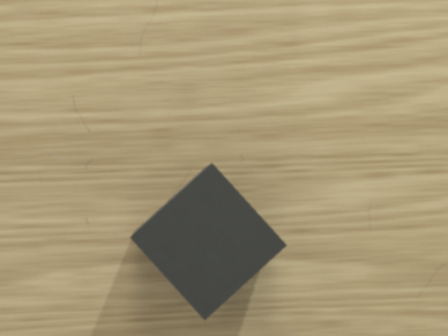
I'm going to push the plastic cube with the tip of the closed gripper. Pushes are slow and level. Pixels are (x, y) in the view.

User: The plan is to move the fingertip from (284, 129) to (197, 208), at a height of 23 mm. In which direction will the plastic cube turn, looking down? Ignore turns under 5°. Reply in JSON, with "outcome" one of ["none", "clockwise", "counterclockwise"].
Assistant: {"outcome": "counterclockwise"}
